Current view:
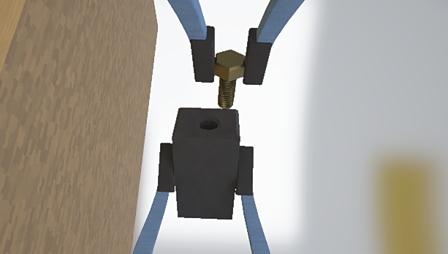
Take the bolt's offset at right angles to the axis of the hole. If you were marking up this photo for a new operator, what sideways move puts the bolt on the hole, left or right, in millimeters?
Left, 8.1 mm
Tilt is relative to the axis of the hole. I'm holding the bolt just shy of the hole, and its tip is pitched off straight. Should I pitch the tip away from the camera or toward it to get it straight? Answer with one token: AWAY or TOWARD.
TOWARD
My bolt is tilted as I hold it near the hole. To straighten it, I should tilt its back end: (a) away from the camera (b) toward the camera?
a
